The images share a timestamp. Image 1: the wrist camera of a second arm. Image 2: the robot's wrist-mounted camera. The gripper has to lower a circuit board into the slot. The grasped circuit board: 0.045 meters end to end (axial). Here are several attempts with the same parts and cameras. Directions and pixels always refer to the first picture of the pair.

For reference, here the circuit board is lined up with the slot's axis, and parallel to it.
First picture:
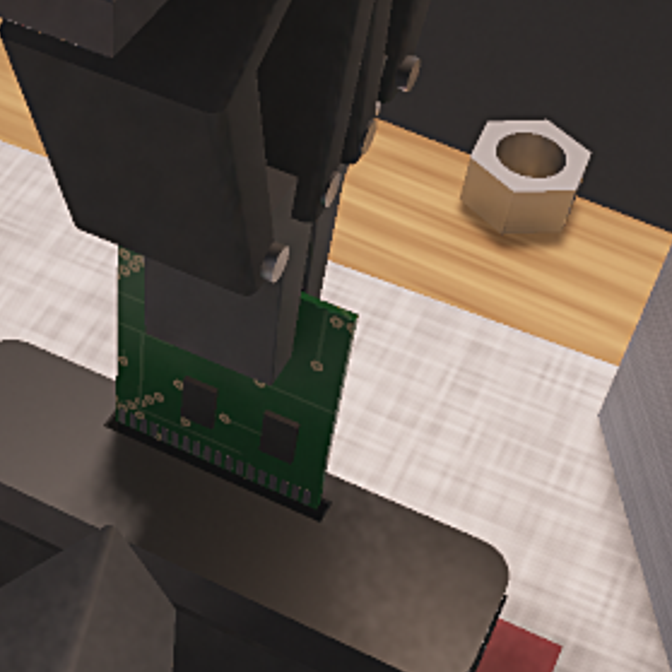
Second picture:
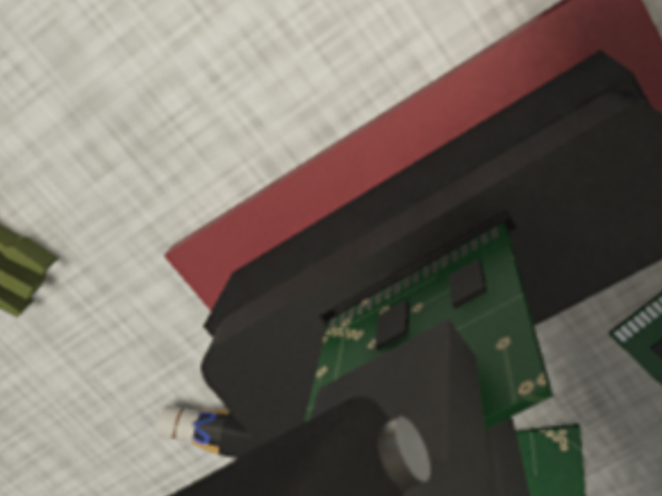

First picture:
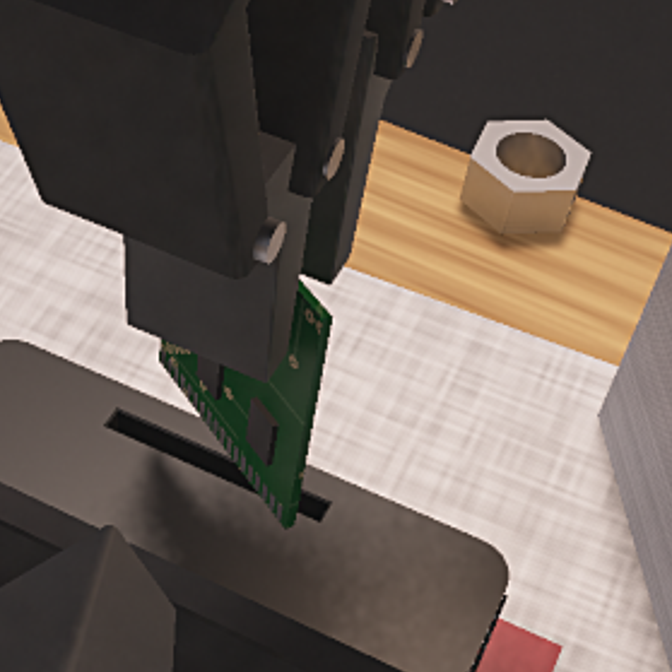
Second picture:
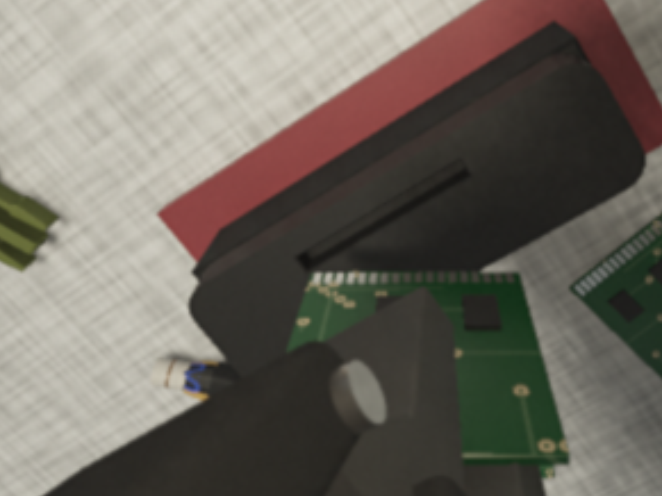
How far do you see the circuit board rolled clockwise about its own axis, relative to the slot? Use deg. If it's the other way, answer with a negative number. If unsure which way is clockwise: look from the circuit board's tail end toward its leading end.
32

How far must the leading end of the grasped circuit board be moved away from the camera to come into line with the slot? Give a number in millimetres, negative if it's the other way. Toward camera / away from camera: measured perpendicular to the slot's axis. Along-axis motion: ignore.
8.0

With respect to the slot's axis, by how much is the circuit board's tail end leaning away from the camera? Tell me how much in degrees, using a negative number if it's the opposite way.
0

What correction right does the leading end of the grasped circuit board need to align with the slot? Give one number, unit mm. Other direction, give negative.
-0.9
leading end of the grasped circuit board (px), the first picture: (223, 440)
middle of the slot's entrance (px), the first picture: (215, 463)
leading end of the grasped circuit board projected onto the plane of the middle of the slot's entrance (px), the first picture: (216, 502)

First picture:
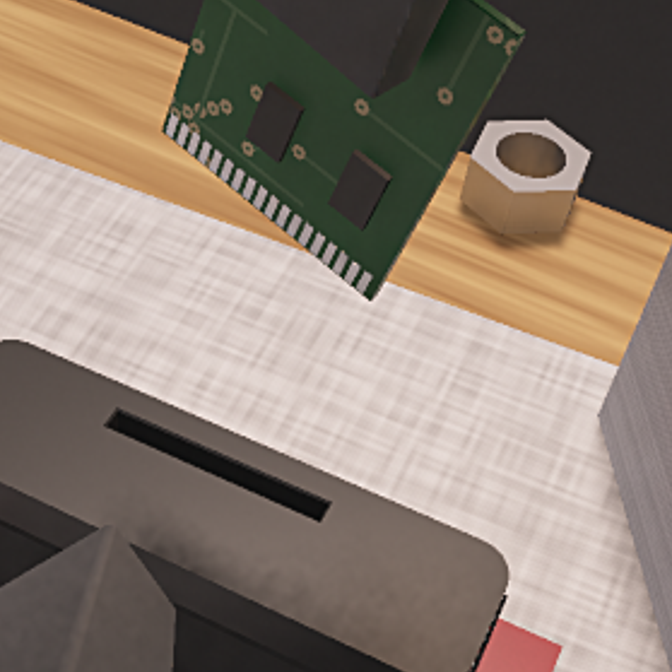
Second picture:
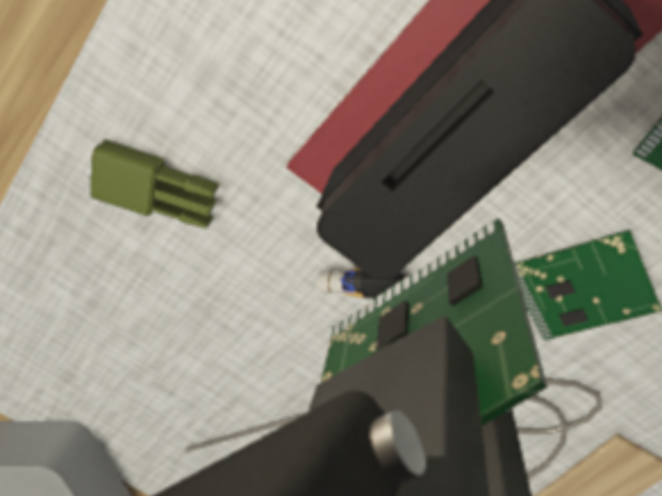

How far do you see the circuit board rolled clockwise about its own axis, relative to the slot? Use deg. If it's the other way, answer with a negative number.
13

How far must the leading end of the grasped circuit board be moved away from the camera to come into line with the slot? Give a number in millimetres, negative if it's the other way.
1.4

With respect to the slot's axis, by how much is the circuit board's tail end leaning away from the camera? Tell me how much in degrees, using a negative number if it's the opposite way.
-3

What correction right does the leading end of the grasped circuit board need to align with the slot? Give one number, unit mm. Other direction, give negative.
-3.4
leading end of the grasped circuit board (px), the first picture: (266, 212)
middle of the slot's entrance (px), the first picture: (215, 463)
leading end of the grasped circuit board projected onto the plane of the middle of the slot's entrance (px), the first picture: (235, 472)

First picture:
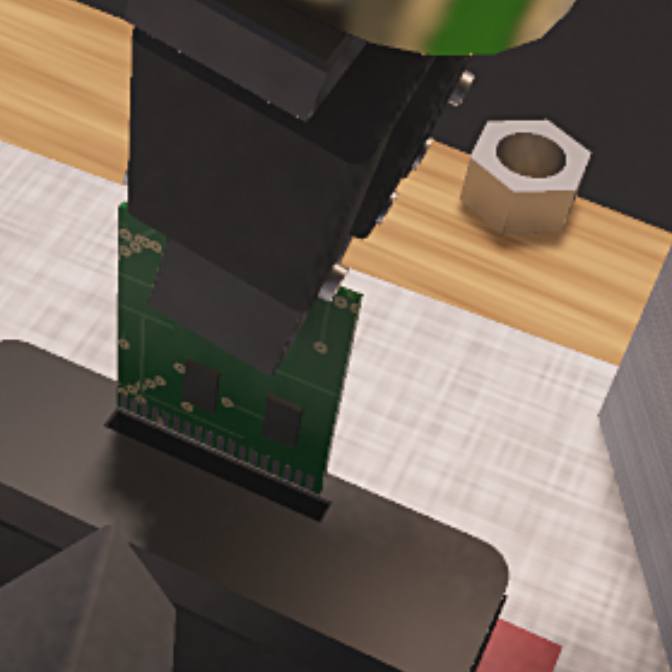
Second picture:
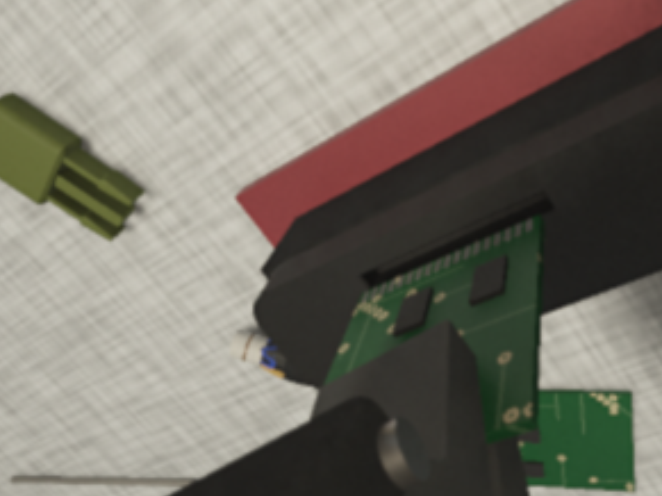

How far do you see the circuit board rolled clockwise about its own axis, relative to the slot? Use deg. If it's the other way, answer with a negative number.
0

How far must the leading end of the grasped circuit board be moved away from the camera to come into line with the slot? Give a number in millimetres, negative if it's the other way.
0.0

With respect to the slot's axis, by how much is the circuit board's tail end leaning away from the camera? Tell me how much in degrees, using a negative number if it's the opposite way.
0

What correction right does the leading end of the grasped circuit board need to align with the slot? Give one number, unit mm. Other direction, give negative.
-0.1
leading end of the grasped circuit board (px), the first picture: (217, 446)
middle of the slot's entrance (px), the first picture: (215, 463)
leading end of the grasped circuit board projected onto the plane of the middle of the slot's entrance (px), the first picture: (216, 463)

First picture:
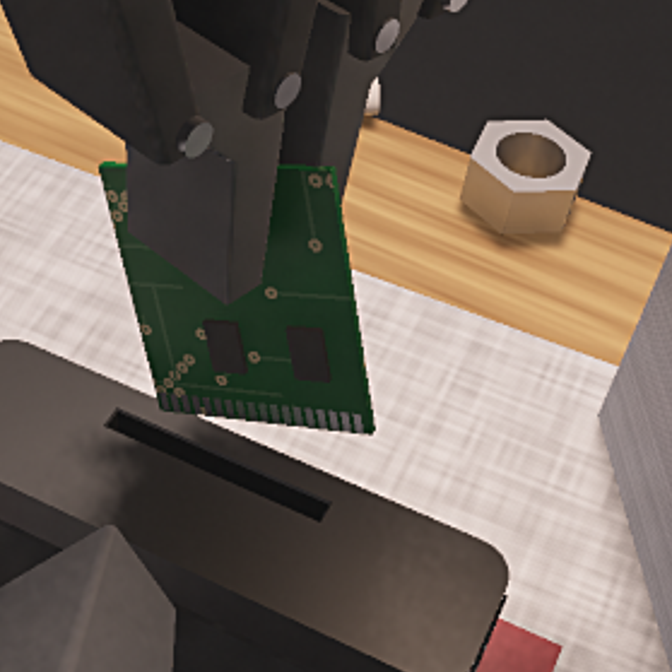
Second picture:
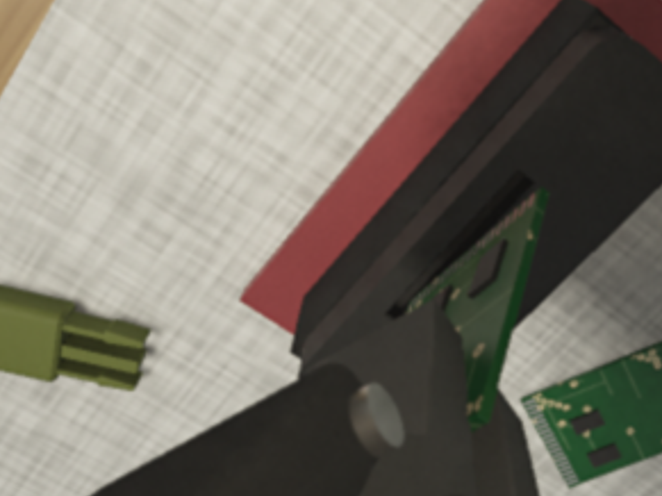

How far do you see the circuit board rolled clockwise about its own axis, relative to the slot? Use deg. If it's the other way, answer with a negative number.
-2

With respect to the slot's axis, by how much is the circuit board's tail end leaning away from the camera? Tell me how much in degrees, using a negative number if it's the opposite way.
15

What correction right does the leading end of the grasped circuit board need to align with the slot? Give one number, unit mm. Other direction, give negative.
-7.0
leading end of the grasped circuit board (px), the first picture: (264, 420)
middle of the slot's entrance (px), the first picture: (215, 463)
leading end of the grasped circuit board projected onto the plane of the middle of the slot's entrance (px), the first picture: (257, 466)

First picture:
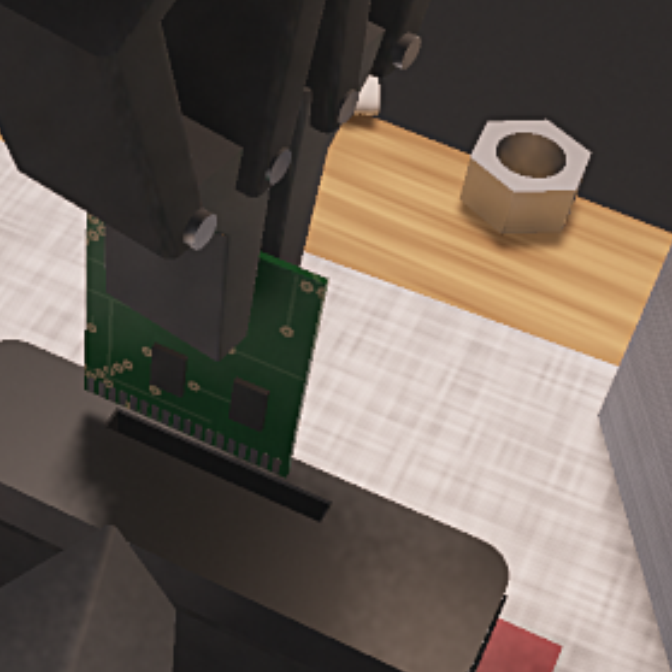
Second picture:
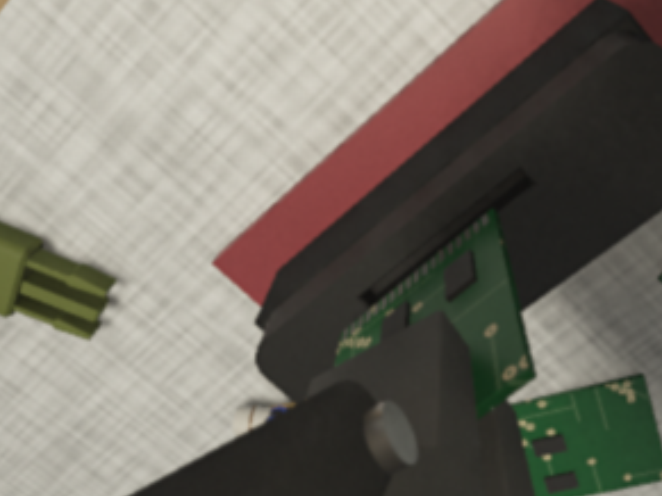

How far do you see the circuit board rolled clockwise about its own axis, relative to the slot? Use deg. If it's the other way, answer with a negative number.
-1

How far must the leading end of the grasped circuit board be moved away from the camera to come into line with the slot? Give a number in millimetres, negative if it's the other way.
-2.6

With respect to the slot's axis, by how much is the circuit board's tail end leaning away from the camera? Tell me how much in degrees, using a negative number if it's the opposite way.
0

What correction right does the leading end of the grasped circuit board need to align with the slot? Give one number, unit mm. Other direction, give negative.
5.5
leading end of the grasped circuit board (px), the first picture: (185, 430)
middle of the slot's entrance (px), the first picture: (215, 463)
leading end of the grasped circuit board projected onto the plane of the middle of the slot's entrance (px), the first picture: (183, 448)
